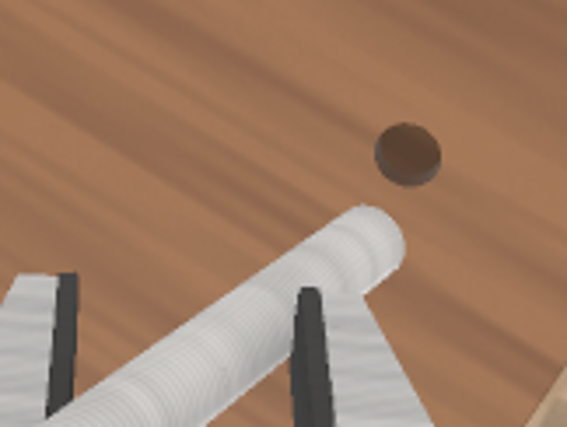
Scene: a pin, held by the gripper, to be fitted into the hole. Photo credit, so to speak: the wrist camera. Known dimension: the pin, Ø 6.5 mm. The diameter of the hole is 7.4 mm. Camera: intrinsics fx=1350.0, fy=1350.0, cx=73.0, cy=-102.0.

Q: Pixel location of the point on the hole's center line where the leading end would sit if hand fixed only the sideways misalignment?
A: (373, 251)
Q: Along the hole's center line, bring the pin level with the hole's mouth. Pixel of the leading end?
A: (408, 143)
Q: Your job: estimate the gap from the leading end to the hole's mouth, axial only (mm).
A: 28.7 mm
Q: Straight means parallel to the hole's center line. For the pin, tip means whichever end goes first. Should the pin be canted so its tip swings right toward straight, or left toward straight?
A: Left
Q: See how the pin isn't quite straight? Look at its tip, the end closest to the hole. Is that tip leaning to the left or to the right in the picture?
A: Right
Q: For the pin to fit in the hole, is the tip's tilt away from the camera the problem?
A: No
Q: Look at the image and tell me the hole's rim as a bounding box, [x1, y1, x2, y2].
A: [374, 123, 441, 187]
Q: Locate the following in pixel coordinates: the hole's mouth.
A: (407, 155)
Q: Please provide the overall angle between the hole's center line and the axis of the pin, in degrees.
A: 18°
